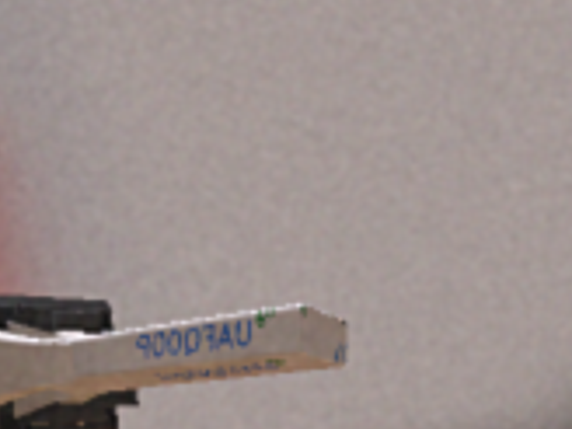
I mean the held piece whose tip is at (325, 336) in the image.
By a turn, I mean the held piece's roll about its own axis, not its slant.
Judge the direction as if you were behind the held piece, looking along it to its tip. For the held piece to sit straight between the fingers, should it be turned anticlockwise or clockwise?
clockwise

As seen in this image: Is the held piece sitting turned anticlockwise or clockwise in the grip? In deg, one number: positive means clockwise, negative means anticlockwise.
11
